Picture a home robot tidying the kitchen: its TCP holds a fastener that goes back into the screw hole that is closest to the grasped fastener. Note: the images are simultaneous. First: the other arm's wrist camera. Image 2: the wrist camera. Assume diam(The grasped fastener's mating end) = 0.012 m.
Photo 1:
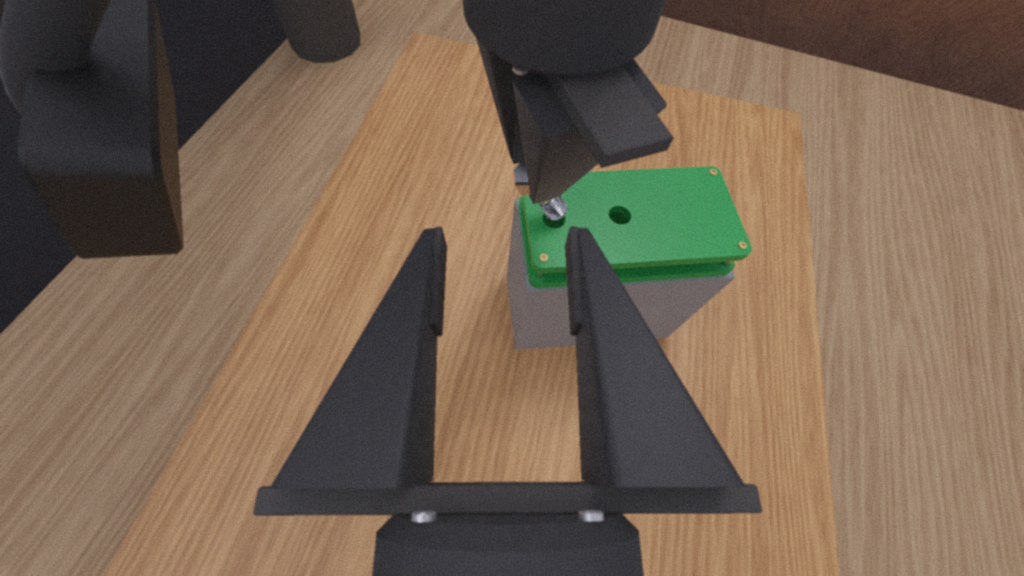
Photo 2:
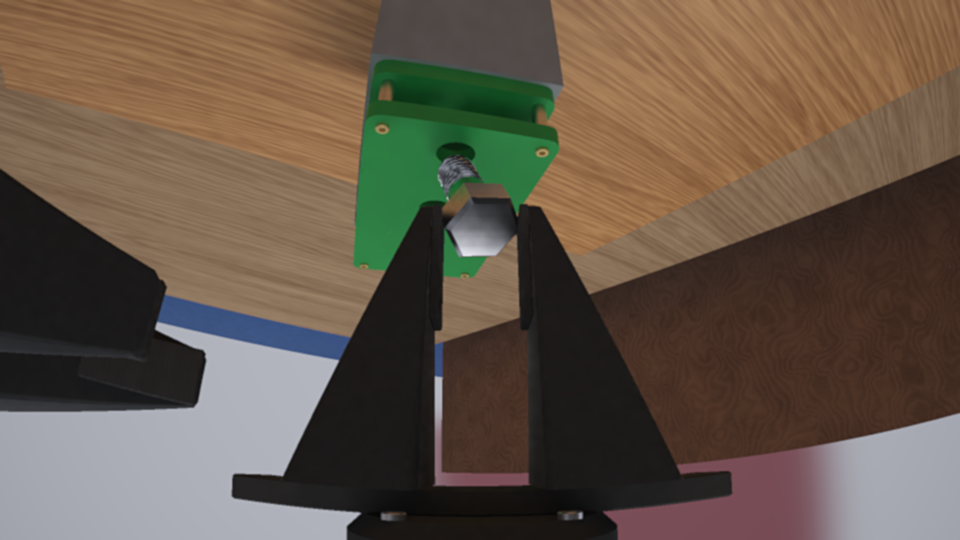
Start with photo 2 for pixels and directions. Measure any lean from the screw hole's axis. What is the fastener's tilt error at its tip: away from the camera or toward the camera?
The tip is off by 28° away from the camera.

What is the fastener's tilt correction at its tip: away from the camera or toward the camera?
The tip needs 28° toward the camera.

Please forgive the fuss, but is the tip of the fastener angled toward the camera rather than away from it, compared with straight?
No

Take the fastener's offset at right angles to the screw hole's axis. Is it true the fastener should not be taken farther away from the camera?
Yes

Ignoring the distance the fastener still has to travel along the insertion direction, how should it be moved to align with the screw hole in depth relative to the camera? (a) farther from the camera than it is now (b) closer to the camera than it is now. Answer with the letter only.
b

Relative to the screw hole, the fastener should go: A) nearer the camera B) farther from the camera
A

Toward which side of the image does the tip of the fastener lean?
Left

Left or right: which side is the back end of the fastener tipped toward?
Right

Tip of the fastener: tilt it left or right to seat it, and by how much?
Right by 14°
